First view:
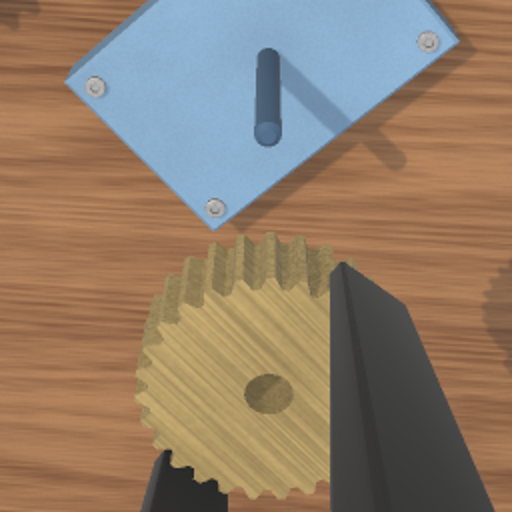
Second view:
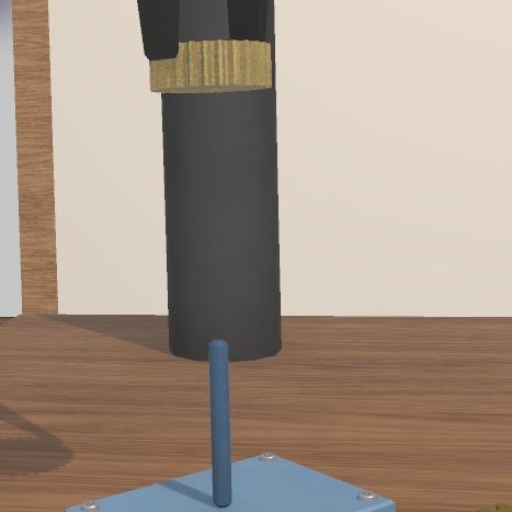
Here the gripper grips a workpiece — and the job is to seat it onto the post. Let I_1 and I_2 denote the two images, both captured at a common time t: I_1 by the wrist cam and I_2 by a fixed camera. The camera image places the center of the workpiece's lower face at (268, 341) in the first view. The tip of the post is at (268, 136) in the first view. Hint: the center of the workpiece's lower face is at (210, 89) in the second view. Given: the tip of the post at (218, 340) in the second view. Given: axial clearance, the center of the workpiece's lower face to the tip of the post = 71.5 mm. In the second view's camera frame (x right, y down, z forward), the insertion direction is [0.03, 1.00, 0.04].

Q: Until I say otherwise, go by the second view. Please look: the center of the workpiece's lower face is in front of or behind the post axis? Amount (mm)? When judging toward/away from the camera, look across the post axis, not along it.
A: In front, 0.2 mm

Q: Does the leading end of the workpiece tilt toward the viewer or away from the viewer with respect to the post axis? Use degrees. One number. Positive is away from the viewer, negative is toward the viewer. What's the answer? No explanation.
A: 0

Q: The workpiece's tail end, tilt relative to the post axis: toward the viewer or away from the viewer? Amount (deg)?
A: 0°
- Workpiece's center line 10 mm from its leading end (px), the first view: (268, 385)
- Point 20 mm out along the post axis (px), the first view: (267, 180)
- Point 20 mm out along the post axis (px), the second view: (216, 270)
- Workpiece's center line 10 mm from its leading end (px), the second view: (209, 53)
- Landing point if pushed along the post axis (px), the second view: (217, 340)
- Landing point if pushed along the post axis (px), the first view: (269, 136)
